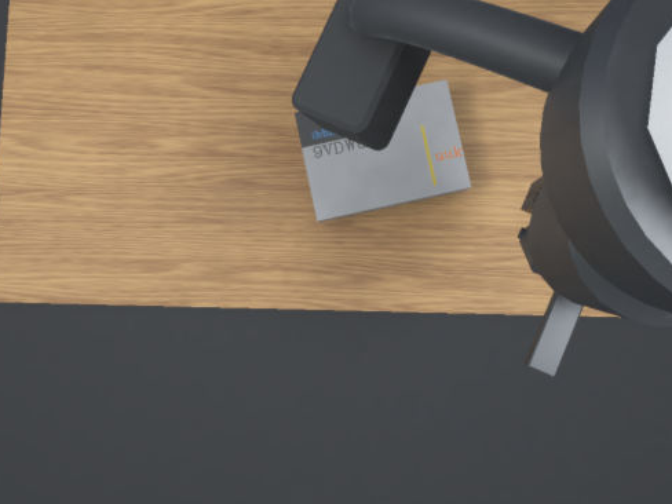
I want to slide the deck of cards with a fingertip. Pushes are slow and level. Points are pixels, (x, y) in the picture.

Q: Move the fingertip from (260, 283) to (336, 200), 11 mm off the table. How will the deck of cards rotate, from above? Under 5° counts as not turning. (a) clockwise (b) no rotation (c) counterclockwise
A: b
